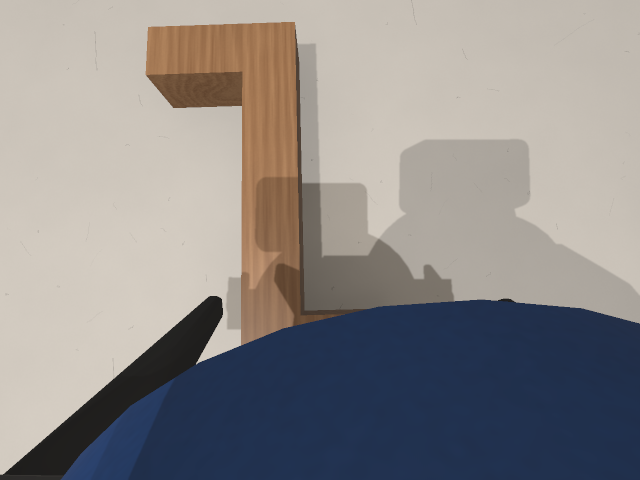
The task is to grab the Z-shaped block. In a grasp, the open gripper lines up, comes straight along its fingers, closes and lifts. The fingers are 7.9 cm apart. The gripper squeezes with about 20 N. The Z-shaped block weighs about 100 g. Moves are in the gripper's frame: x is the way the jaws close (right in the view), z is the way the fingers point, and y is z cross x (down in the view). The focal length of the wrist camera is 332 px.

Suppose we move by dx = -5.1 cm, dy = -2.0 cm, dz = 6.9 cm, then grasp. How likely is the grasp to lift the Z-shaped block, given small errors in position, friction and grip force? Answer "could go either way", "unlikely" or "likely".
likely
